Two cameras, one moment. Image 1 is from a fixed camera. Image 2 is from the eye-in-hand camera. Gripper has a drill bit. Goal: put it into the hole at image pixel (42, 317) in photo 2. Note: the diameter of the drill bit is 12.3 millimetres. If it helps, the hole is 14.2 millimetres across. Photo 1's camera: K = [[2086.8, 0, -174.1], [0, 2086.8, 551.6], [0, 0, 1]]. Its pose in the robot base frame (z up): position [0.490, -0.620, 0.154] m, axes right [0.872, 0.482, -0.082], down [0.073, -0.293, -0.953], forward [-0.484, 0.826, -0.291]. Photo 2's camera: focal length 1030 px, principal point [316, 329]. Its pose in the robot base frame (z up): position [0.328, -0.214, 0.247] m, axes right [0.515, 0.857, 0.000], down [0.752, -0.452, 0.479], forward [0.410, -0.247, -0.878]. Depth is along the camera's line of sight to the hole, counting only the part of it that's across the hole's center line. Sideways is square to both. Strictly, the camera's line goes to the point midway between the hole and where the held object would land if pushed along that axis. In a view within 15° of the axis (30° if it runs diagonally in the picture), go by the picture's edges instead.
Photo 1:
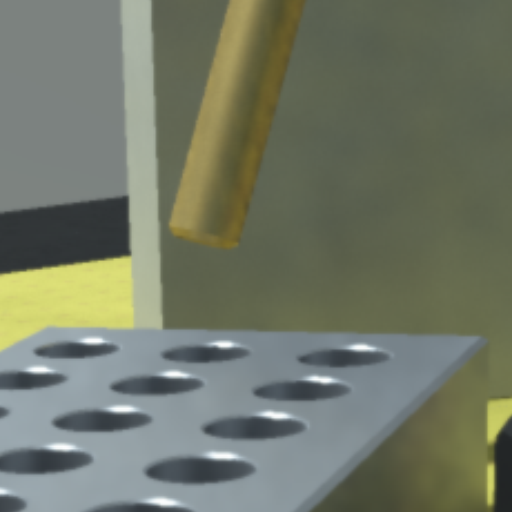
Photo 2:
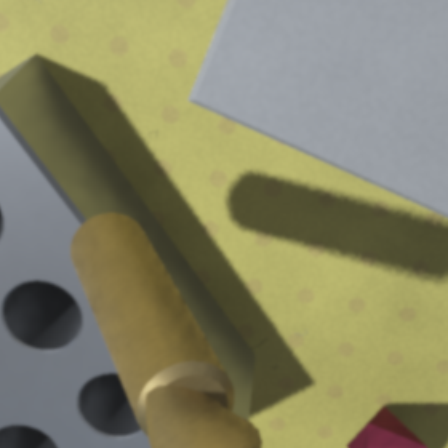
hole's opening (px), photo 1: [206, 352]
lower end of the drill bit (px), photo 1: [201, 242]
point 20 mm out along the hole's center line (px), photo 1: [203, 229]
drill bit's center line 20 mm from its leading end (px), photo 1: [233, 127]
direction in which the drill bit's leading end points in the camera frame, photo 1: [-0.25, 0.96, 0.12]
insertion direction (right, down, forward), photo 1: [0.08, 0.95, 0.29]
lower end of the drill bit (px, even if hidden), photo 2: [107, 245]
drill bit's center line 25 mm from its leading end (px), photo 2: [142, 316]
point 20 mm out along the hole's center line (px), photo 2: [13, 374]
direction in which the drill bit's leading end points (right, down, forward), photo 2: [-0.36, -0.46, 0.81]
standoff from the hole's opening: 13.7 mm
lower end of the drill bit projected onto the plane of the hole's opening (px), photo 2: [121, 213]
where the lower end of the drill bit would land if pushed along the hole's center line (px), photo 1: [204, 321]
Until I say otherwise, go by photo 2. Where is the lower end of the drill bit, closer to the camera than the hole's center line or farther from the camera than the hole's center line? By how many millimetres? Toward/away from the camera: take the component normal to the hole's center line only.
25.6 mm closer
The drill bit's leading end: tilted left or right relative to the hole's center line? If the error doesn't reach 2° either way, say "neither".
left
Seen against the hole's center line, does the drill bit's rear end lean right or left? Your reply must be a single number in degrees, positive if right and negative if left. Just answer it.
19
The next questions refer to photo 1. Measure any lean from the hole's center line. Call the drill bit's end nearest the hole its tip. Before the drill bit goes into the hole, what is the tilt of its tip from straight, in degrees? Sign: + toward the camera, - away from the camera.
+13°
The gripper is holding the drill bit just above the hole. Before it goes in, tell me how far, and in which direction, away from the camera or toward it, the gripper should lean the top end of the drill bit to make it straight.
13 degrees, toward the camera
